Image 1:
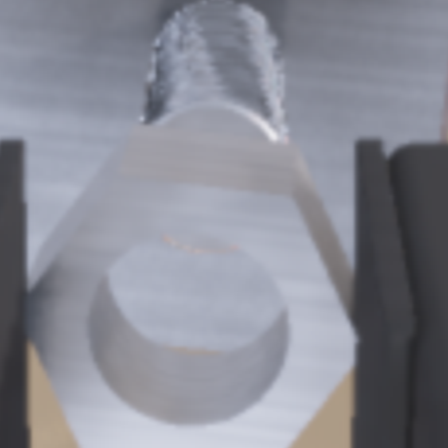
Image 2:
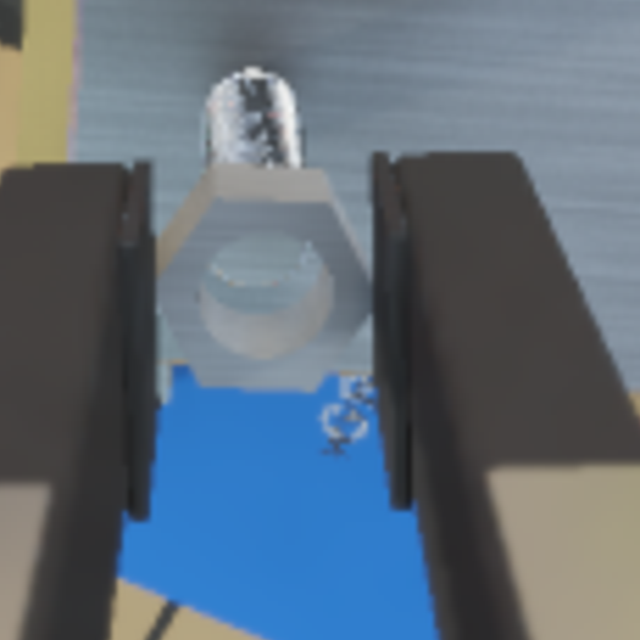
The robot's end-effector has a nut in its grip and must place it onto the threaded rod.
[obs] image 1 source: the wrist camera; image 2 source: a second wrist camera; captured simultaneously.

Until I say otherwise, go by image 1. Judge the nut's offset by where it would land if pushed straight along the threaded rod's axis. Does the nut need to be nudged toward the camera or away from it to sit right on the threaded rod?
Toward it
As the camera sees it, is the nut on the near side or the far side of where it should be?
the far side
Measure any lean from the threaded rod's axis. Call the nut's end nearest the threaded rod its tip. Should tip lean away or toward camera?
away
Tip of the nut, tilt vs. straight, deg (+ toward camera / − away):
3°
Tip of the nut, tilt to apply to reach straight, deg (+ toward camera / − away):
-3°
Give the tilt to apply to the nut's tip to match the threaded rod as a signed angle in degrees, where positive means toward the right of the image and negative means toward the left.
-3°
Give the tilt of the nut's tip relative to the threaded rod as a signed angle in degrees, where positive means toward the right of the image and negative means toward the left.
+3°
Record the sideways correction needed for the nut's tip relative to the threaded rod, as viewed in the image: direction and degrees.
Left, 3°
